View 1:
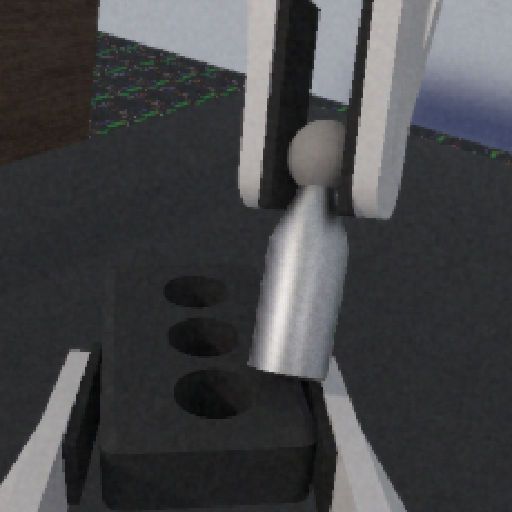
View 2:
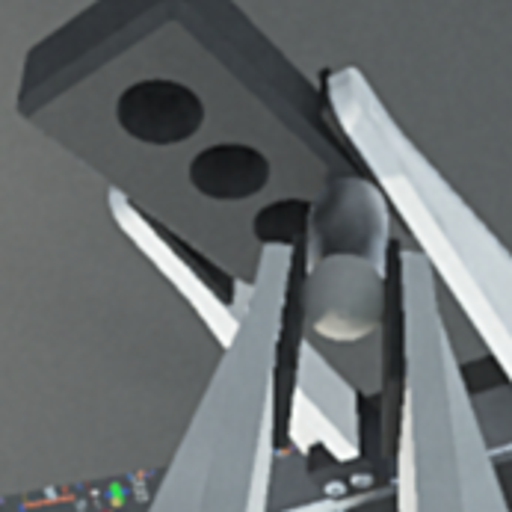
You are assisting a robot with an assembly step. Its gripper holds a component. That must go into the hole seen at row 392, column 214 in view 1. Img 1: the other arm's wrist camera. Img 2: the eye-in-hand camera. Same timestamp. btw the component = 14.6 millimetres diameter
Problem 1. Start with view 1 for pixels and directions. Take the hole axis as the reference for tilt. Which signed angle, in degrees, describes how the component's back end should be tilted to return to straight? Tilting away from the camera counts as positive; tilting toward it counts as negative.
-30°
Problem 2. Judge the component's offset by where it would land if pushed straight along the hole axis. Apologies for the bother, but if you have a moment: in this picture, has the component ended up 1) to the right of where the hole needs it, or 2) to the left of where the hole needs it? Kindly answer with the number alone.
1
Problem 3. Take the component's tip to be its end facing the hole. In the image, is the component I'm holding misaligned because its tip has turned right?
No
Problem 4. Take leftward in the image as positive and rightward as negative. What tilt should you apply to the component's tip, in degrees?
-5°
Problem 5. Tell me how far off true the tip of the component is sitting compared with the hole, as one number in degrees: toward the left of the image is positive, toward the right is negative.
5°
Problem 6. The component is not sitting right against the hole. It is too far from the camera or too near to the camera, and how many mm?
Too far from the camera, by 2.1 mm.
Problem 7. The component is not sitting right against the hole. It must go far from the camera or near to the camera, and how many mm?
Near to the camera, by 2.1 mm.
